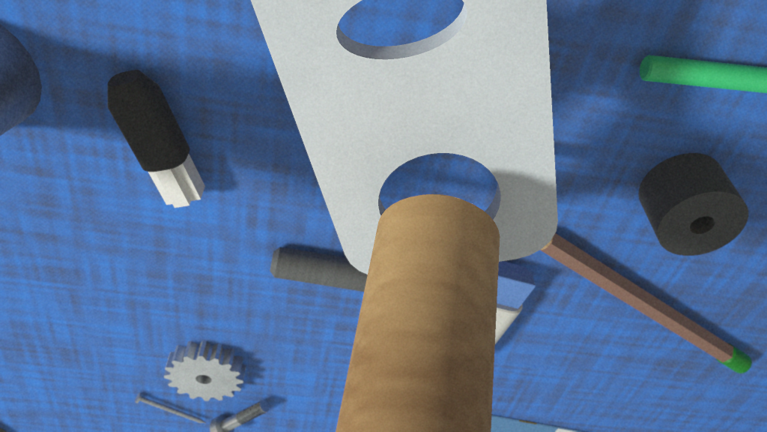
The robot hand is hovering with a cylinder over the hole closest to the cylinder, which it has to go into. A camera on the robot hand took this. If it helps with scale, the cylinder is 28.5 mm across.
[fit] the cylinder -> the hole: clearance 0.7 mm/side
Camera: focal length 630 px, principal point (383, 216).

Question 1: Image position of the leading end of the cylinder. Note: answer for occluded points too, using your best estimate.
(438, 229)
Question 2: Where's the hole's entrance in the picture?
(439, 202)
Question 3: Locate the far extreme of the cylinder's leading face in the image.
(443, 259)
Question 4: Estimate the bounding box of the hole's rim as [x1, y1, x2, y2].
[378, 153, 500, 246]
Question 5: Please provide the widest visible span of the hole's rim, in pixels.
122
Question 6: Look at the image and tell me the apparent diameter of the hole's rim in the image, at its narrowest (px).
93
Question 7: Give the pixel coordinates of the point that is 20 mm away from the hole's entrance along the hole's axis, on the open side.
(445, 261)
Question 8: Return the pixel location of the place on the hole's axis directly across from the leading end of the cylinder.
(441, 226)
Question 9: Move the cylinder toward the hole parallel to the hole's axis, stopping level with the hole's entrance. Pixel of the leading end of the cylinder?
(436, 204)
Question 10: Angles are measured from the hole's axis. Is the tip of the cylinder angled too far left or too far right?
Too far right
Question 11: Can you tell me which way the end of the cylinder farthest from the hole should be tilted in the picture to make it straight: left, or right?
Right
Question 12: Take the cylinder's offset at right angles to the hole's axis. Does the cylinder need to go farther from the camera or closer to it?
Closer to the camera, by 0.6 mm.
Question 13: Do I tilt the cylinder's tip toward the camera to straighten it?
No.
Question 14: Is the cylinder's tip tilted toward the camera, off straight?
Yes.
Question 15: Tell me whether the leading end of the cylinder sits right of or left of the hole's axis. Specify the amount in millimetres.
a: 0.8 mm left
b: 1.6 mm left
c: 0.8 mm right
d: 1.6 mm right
a
